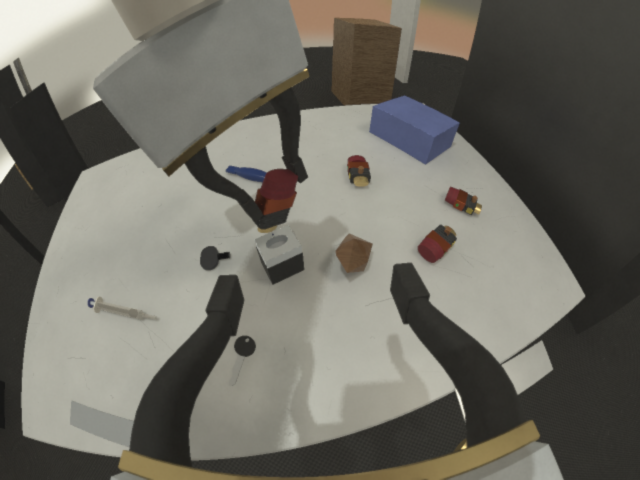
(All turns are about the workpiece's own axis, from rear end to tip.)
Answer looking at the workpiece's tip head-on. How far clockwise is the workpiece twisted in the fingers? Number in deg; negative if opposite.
-3
